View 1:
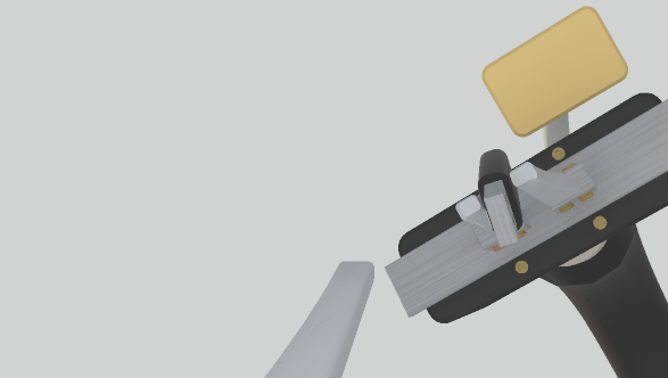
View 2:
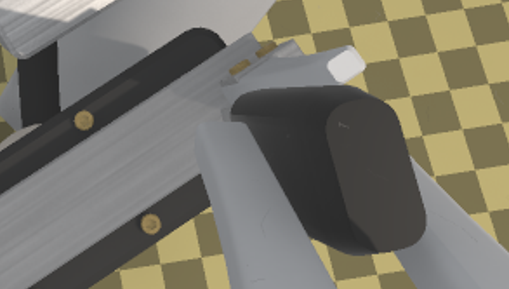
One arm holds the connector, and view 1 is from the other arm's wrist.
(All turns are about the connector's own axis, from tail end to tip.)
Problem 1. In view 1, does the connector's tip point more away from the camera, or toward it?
Toward
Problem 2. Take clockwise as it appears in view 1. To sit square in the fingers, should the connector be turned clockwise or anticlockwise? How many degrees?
Anticlockwise, 14 deg
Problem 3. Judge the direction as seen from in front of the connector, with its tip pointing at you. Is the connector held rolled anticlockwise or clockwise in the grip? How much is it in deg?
Clockwise, 14 deg
